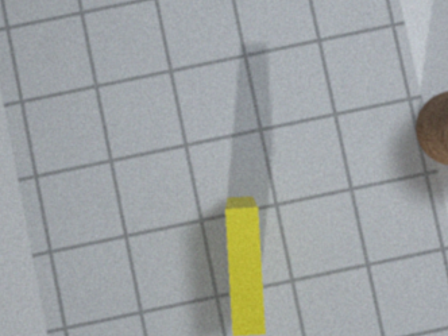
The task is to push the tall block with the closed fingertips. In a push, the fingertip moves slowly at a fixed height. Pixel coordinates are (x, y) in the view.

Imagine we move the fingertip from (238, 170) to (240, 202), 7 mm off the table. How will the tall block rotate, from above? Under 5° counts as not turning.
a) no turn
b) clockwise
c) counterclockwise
a
